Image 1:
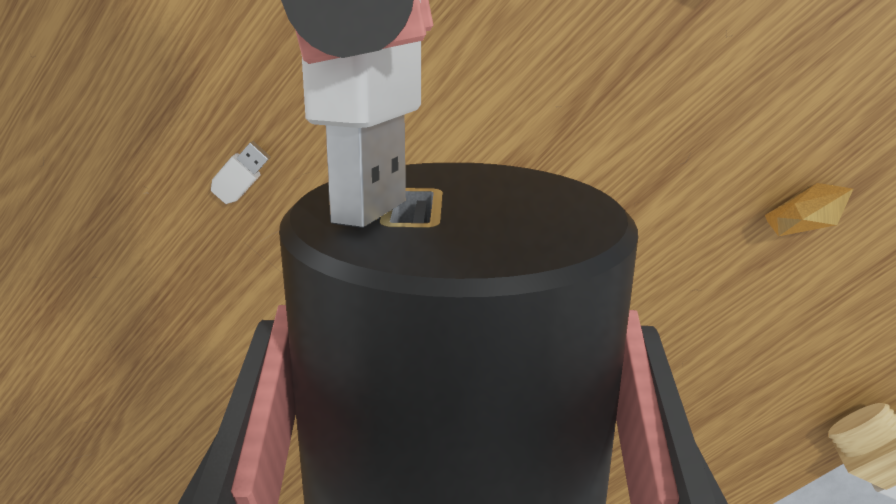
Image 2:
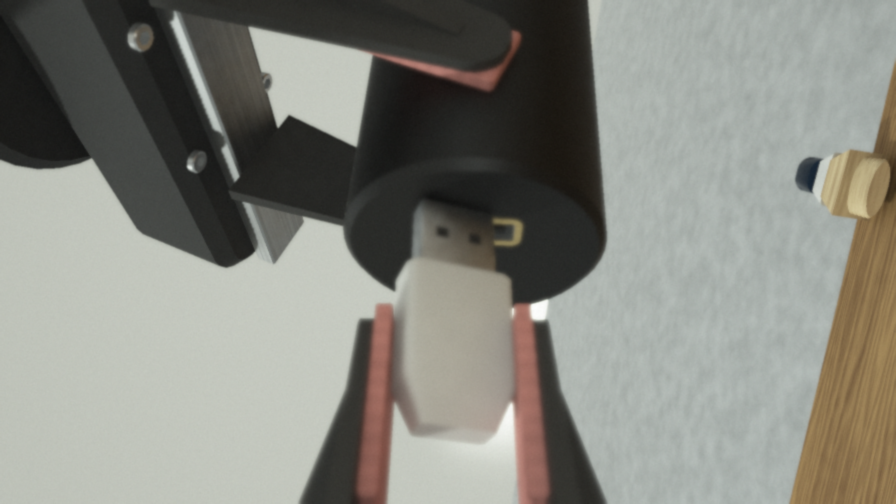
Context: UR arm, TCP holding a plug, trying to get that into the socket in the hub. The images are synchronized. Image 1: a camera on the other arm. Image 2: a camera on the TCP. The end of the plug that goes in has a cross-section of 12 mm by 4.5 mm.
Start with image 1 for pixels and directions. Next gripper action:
Tilt the plug's tail end 3 degrees towards the camera, pivoting on its tip. Twist it 20 degrees counterclockwise, as seen from its tail end. Shift the plug 5.4 mm right and 3.3 mm away from the camera. Then slide it straight in.
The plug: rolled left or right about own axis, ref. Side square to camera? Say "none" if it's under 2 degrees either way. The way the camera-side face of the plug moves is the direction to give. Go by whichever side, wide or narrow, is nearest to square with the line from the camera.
left
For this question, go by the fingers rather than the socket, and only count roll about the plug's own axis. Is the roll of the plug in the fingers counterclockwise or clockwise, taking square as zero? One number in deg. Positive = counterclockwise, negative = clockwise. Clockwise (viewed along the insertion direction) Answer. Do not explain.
-20
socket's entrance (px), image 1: (412, 206)
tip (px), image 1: (370, 212)
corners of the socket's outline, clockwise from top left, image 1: (397, 191), (433, 191), (430, 223), (389, 223)
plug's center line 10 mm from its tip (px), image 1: (367, 132)
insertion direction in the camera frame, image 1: [-0.01, 0.92, 0.39]
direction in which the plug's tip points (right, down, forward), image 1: [-0.01, 0.94, 0.35]
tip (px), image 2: (453, 214)
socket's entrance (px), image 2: (476, 231)
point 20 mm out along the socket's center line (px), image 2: (471, 339)
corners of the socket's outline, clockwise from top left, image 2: (438, 220), (515, 224), (513, 241), (439, 238)
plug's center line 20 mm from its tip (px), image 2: (453, 325)
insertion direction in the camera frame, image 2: [0.06, -0.83, 0.55]
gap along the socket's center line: 0.5 mm
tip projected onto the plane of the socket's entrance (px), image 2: (453, 211)
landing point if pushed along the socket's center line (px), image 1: (370, 216)
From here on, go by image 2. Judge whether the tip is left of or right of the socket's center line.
left
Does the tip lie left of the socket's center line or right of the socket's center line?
left
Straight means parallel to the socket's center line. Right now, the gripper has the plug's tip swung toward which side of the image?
Left
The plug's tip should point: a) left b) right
b
